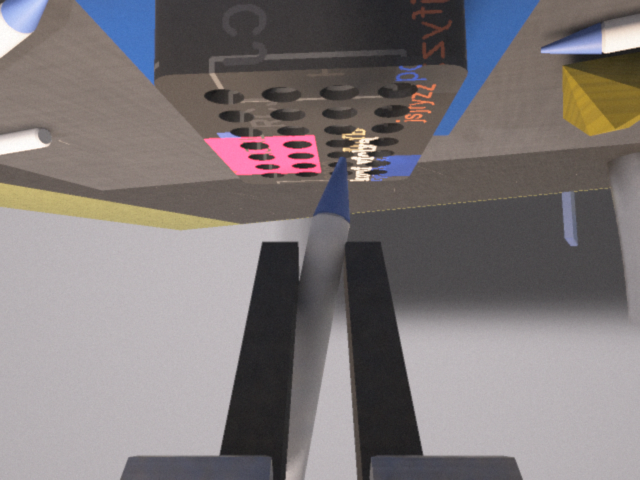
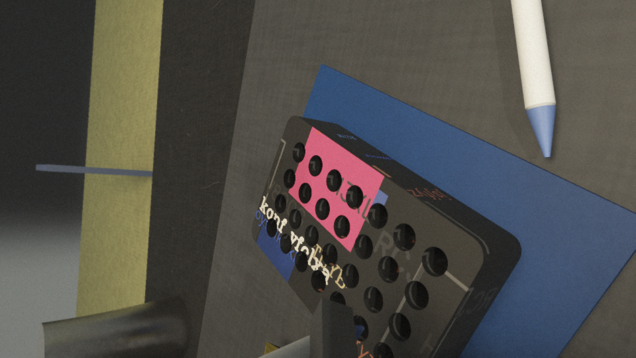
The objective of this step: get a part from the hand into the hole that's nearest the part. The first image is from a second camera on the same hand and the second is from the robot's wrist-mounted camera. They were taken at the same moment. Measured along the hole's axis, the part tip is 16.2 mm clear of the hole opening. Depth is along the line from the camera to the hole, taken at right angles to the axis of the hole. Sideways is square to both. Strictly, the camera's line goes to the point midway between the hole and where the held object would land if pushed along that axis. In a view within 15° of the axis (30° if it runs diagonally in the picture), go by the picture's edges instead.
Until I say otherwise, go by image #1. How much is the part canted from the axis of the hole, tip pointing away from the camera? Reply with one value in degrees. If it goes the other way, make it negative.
14.4
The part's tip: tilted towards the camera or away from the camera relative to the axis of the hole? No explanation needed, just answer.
Away
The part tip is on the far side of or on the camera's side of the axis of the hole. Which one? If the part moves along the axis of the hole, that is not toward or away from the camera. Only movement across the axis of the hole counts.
Far side
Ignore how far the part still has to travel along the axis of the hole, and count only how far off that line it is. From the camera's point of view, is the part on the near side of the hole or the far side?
The far side.
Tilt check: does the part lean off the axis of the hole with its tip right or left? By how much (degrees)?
10.8 degrees right
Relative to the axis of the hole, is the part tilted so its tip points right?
Yes
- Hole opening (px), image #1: [339, 93]
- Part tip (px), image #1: [343, 158]
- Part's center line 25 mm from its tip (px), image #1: [325, 247]
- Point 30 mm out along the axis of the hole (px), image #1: [341, 208]
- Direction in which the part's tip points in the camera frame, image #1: [0.18, -0.93, 0.33]
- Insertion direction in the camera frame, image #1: [-0.02, -0.99, 0.10]
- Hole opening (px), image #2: [399, 326]
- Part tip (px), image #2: [361, 328]
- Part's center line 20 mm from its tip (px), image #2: [334, 342]
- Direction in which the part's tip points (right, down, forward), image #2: [0.52, 0.10, 0.85]
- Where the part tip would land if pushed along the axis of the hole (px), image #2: [390, 319]
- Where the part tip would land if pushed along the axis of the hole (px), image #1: [341, 99]
